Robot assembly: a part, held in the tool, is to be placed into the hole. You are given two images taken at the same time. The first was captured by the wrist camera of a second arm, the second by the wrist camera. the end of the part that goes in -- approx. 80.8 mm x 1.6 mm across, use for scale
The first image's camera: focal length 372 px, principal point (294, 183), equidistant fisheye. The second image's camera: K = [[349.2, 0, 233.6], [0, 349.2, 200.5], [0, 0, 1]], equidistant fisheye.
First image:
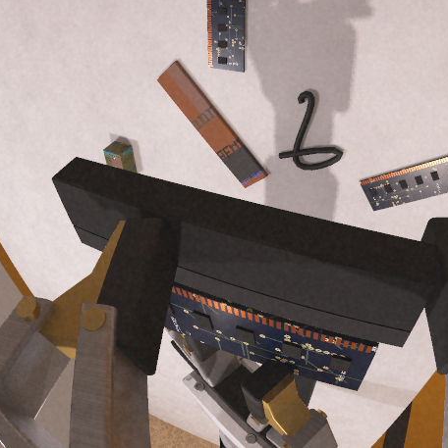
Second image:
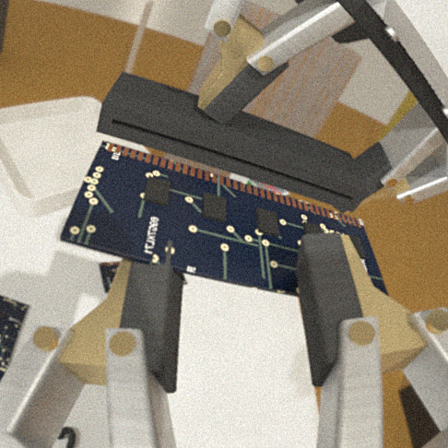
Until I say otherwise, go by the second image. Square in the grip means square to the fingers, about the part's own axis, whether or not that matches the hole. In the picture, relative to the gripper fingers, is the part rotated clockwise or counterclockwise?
It's rotated clockwise.
